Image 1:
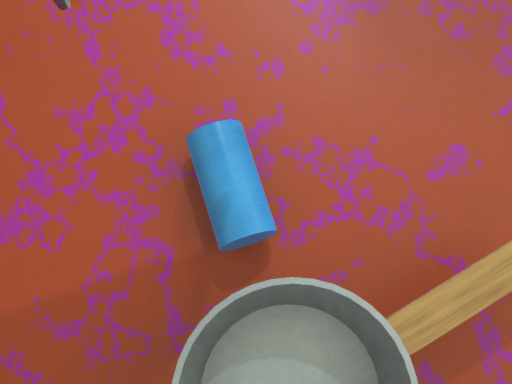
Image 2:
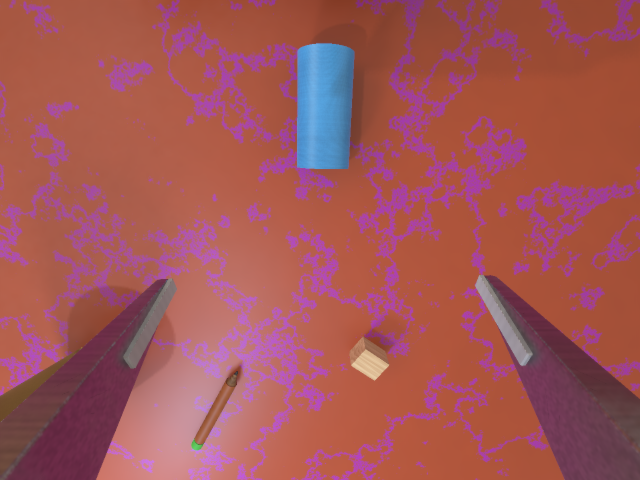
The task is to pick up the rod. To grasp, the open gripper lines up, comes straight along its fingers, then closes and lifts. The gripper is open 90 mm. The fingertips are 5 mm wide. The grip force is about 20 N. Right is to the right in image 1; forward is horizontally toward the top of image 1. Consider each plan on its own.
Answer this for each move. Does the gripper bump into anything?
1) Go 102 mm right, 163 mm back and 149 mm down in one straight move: Yes
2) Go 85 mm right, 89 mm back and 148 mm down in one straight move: Yes
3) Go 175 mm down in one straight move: Yes
